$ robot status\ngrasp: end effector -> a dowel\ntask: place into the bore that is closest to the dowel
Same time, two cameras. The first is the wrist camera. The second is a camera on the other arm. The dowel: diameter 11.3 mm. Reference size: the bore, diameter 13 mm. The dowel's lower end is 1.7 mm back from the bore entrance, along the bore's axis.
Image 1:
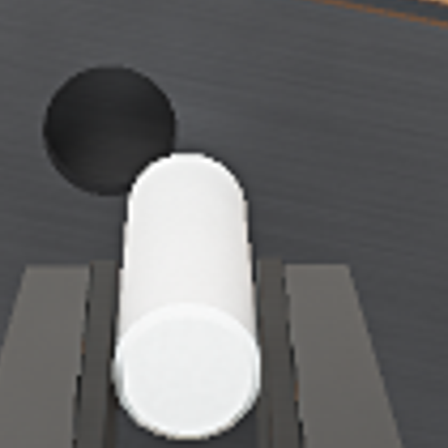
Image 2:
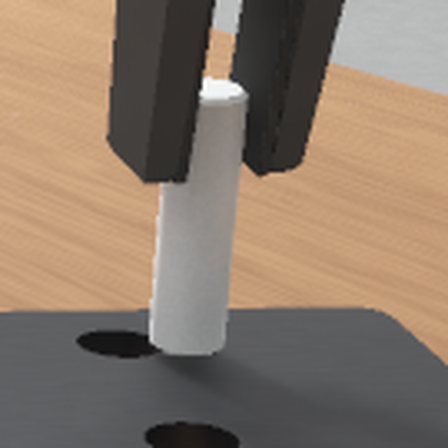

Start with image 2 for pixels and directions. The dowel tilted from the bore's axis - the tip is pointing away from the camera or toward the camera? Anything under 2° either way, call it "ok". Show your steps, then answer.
Tip at (186, 344)
30 mm back along its center line: (203, 152)
If it were straight, that would be at (202, 148)
The difference has a component of 3.4 px toward the camera
At about 1.63 px/mm, that's 3.4 / 1.63 = 2.1 mm
Its rear end leans asin(2.1 / 30) = 4° that way, so its tip points away from the camera
So: away

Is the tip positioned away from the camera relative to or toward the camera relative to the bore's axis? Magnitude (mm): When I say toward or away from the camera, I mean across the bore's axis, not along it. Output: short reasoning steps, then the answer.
Image 2: tip at (186, 344), bore at (119, 343)
Image 1: tip at (186, 207), bore at (110, 131)
Let g be the gap along the axis, d the offset away from image 2's camera, and s the offset to the right in image 2
s ≈ 10.0 mm
In image 2 it looks 0.6 mm out along the axis: 0.95 g + 0.32 d = 0.6
In image 1 it looks 7.0 mm out along the axis: 0.22 g - 0.89 d + 0.41 s = 7.0
Solving: g = 1.6 mm, d = -2.9 mm
So: toward, 2.9 mm

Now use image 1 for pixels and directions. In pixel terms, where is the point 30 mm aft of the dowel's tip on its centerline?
(187, 327)

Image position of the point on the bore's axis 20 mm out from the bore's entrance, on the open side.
(107, 182)

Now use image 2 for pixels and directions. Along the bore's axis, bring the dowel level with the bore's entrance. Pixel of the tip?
(185, 355)

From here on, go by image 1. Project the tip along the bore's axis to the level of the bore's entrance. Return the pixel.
(186, 203)

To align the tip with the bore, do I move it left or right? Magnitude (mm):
left, 7.4 mm

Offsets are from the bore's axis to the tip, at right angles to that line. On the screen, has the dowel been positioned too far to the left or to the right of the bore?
It has been positioned too far to the right.
